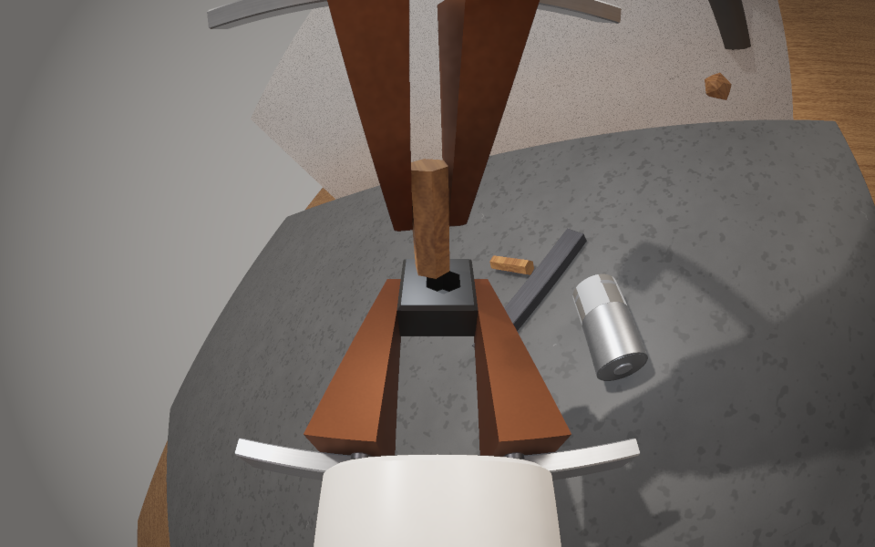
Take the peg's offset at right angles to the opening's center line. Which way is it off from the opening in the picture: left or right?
Left

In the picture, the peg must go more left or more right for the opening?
More right

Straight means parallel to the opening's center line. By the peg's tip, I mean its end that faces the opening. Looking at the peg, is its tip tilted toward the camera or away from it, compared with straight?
toward

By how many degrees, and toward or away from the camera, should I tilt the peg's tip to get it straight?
2.8 degrees, away from the camera.

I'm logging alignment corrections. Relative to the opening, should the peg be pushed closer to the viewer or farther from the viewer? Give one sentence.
It should be pushed closer to the viewer.

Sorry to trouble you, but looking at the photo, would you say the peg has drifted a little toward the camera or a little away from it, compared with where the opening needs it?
away

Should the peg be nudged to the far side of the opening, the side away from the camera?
No

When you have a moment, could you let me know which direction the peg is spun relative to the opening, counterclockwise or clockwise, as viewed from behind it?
Counterclockwise

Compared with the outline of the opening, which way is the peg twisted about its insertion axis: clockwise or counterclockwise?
It's twisted counterclockwise.

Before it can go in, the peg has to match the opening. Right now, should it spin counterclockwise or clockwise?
clockwise

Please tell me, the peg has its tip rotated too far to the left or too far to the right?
Too far to the right.

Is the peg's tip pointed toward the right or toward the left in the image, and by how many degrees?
Toward the right, 1.8°

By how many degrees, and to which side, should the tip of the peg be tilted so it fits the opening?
1.8° to the left
